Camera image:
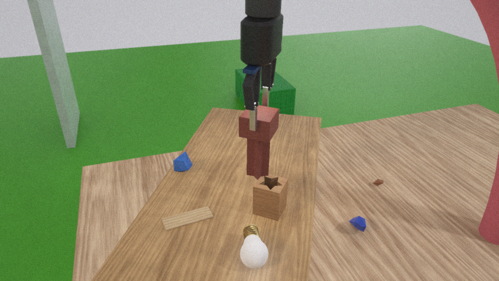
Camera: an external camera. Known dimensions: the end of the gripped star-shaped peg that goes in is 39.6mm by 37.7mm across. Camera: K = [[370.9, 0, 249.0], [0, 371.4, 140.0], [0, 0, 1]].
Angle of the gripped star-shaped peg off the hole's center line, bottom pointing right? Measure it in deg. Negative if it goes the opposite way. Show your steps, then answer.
Bottom at (257, 173)
50 mm back along its center line: (258, 150)
If it were straight, that would be at (258, 150)
The difference has a component of 0.3 px right
At about 0.57 px/mm, that's 0.3 / 0.57 = 0.5 mm
Its tail end leans asin(0.5 / 50) = 1° that way, so its bottom points left
Final answer: -1
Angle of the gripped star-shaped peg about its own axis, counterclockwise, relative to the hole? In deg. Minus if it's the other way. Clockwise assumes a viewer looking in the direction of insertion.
3
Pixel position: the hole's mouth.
(270, 182)
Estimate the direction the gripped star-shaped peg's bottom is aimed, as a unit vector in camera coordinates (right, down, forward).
[-0.02, 0.85, 0.52]
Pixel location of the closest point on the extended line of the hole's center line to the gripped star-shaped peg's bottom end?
(271, 177)
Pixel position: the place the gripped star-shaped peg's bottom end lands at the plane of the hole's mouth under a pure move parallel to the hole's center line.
(257, 178)
